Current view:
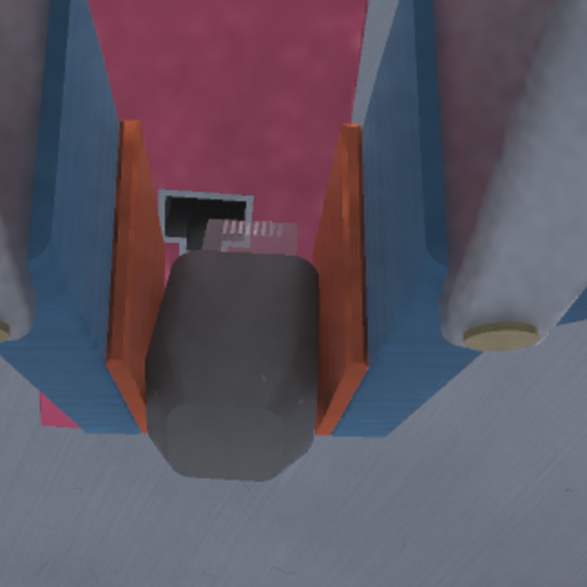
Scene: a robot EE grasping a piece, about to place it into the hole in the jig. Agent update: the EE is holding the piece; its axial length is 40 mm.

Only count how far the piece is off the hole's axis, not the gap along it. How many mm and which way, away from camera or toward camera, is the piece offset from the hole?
6.4 mm toward the camera.
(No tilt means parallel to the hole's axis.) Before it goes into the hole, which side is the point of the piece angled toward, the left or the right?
It's angled toward the right.
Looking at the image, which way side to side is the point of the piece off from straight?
Right
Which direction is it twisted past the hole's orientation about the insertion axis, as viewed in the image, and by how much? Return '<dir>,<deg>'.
counterclockwise,3
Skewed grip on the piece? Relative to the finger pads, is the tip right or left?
Right
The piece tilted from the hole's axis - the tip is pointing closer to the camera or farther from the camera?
Farther
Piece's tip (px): (253,243)
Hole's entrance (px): (205,219)
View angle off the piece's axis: 29 degrees
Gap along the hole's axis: 16.7 mm
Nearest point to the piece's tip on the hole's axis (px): (198,279)
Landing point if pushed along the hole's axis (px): (254,184)
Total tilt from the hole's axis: 4 degrees
